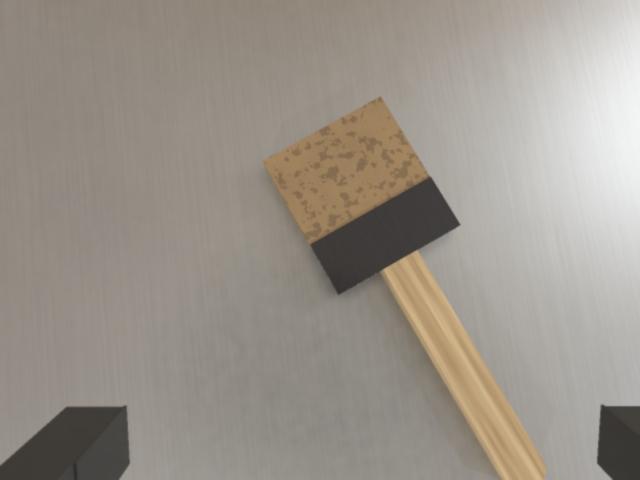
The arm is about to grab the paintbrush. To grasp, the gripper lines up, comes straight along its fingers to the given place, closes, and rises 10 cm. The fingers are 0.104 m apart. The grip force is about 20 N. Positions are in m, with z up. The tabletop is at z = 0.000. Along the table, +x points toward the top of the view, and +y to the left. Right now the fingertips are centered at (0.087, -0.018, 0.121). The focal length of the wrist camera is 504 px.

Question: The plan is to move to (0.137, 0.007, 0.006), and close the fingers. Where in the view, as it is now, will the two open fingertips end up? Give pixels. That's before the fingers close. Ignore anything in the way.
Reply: (176, 259) and (401, 258)

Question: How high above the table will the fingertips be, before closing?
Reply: 0.006 m

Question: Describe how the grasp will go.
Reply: A finger hits the paintbrush on the way in.

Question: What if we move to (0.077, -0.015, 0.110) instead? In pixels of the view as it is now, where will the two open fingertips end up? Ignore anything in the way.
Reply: (133, 462) and (564, 462)

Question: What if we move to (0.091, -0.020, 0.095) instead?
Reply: (173, 392) and (551, 392)

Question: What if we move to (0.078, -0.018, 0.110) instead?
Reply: (143, 460) and (576, 460)

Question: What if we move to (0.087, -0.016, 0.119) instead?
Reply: (126, 430) and (587, 429)

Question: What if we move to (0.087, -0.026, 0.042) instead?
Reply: (230, 383) and (506, 383)

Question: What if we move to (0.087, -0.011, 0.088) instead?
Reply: (149, 405) and (512, 404)
